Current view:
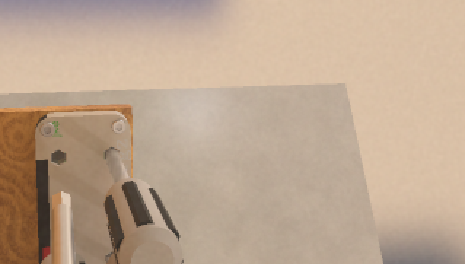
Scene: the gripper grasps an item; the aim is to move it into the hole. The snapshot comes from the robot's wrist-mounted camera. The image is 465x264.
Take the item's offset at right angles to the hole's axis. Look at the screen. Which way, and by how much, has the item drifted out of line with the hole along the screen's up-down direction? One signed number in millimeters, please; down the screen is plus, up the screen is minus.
-7.4 mm
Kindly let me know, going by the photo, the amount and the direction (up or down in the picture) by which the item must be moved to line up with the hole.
Down, 7.4 mm
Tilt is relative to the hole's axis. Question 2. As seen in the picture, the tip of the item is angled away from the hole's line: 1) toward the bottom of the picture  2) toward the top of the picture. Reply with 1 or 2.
2
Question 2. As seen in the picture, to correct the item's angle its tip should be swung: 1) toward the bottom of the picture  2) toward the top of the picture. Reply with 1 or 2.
1
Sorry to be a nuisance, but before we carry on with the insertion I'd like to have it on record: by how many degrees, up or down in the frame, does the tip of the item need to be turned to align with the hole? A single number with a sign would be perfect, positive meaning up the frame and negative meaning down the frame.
-7°
